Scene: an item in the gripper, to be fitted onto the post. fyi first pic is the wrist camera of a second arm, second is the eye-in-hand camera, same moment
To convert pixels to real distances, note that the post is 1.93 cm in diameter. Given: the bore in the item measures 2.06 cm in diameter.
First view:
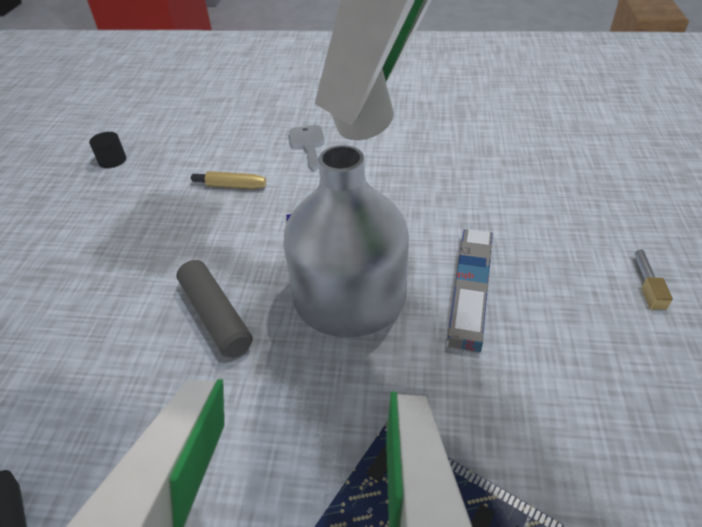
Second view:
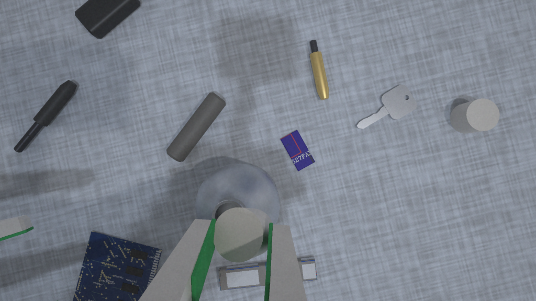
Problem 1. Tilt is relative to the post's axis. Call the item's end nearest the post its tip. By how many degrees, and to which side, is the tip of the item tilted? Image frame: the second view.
14° to the right
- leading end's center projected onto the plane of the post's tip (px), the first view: [365, 142]
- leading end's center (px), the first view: [365, 119]
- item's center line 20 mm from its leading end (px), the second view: [239, 234]
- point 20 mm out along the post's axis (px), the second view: [223, 224]
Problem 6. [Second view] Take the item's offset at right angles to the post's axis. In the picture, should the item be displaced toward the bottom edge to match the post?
No
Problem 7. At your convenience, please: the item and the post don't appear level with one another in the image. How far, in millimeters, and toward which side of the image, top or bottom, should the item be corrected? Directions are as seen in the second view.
Toward the top, 5.9 mm
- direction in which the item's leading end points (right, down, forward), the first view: [0.27, 0.55, 0.79]
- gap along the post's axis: 10.8 mm
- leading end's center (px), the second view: [251, 232]
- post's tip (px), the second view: [228, 217]
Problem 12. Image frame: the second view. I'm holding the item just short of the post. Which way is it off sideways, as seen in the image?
Right.
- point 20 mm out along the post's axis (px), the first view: [338, 114]
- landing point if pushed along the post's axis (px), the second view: [253, 227]
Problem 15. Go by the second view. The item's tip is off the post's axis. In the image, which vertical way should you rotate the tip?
Up
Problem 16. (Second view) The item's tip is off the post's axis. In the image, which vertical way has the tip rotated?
Down
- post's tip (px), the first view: [341, 157]
